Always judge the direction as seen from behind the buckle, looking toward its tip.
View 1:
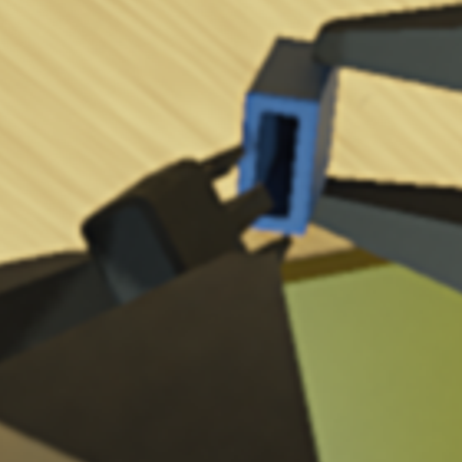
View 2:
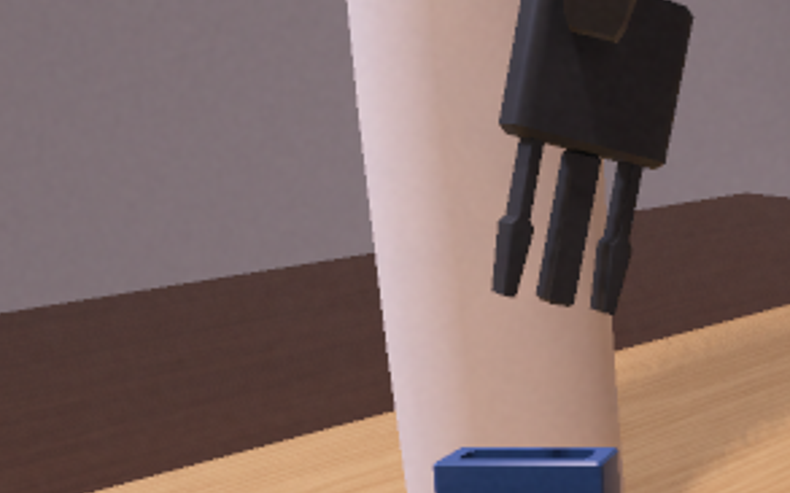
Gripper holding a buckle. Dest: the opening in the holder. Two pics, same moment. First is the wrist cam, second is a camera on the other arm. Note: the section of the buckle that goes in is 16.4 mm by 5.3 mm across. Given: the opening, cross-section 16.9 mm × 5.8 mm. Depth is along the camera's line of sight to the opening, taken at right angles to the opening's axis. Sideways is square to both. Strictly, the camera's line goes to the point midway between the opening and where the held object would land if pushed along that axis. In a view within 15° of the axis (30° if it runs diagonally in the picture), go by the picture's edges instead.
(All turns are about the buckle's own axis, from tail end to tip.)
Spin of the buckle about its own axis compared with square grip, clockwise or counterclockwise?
Counterclockwise
